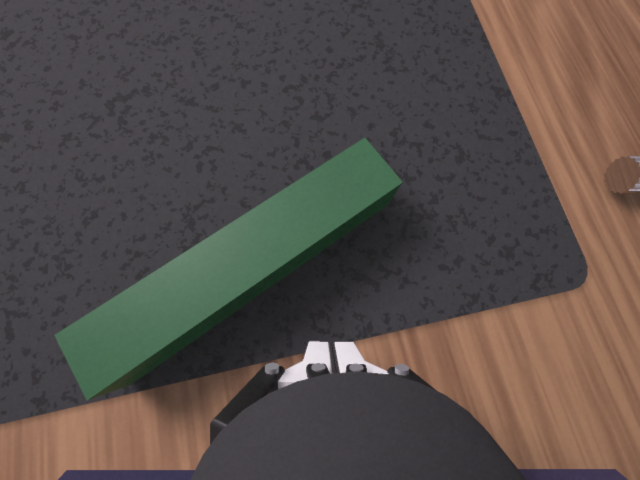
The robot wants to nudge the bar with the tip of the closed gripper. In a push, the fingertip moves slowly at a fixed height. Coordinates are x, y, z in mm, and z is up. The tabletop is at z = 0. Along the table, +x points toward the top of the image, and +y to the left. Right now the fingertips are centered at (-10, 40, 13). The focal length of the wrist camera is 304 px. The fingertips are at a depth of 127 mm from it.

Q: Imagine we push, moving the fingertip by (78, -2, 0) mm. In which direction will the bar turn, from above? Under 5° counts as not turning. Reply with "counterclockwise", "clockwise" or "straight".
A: counterclockwise
